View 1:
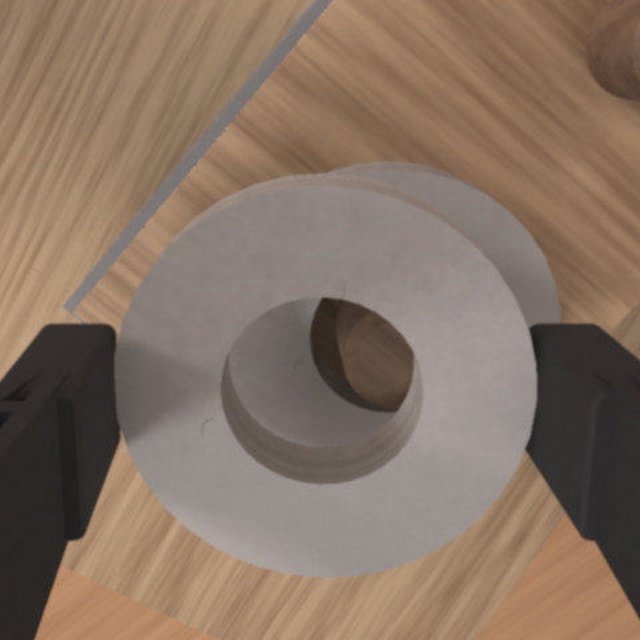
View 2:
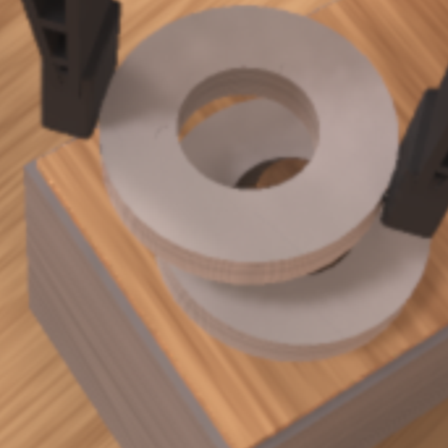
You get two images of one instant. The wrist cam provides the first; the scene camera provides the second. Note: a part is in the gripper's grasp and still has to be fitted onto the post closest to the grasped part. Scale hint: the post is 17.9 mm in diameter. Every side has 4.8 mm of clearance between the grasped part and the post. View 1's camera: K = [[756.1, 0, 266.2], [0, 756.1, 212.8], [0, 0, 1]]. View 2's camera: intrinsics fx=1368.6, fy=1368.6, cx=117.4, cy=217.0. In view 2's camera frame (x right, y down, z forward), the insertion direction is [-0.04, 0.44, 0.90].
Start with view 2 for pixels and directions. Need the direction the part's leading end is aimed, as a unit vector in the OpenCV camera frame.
[0.02, 0.46, 0.89]
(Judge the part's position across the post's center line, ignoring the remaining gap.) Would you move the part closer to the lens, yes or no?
Yes
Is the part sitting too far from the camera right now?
Yes
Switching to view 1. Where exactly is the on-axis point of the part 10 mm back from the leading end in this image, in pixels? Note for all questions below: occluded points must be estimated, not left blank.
x=321, y=393
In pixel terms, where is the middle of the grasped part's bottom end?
x=320, y=363
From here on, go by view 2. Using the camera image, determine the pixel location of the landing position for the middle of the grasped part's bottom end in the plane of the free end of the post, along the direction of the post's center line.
x=241, y=165
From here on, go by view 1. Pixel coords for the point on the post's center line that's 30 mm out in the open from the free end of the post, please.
x=446, y=465
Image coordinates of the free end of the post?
x=401, y=362
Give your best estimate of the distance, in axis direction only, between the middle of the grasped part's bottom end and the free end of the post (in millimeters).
5
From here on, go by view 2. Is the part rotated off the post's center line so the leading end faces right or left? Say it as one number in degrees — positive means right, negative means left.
4
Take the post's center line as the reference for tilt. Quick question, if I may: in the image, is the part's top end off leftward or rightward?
It is off 4° leftward.
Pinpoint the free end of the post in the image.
x=301, y=192
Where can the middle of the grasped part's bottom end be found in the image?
x=245, y=153
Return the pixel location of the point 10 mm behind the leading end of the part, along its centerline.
x=248, y=127
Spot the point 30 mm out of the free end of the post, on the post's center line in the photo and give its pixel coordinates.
x=328, y=116
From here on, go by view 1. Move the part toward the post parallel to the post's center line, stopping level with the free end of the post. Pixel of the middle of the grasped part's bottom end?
x=318, y=349
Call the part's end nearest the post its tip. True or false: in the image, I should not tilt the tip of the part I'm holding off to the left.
False
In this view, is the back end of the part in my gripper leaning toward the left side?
Yes
